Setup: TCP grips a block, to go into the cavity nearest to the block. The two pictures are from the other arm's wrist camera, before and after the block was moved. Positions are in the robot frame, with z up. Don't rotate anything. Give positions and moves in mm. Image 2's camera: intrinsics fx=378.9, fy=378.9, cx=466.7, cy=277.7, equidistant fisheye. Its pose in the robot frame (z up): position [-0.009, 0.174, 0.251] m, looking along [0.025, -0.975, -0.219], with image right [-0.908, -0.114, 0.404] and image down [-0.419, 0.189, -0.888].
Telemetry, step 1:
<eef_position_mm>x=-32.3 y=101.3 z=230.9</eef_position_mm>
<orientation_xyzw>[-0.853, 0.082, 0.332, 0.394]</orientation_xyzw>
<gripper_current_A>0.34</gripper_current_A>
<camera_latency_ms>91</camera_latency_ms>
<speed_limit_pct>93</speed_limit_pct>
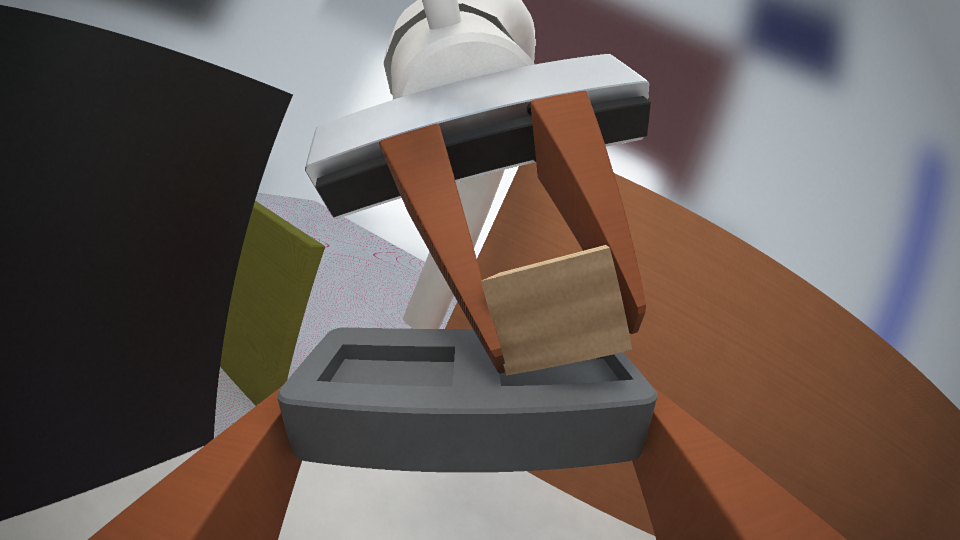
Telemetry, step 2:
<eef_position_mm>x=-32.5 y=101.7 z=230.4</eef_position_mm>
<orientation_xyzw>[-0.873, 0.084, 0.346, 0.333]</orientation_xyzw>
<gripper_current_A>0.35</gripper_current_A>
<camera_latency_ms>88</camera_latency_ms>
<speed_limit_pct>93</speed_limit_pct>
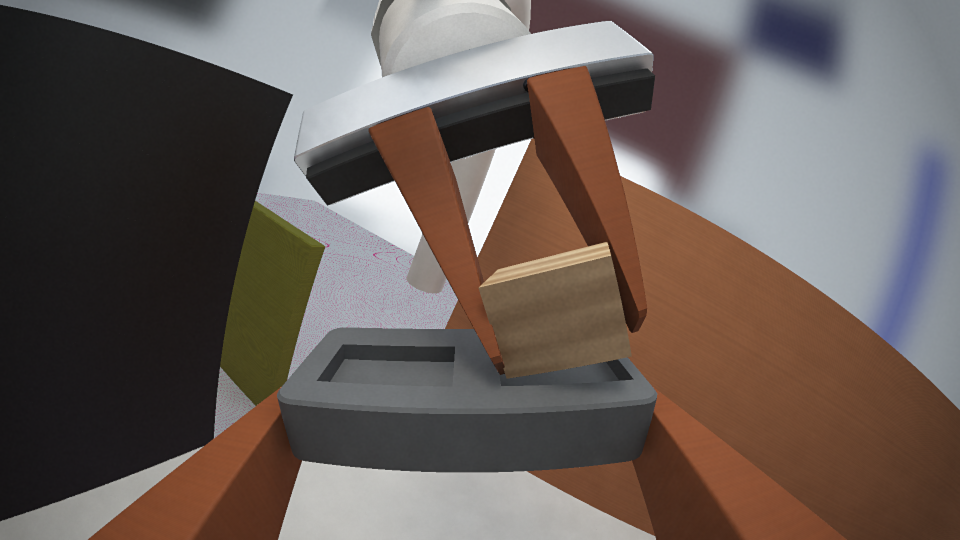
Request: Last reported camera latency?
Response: 88 ms
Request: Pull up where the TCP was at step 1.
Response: x=-32.3 y=101.3 z=230.9
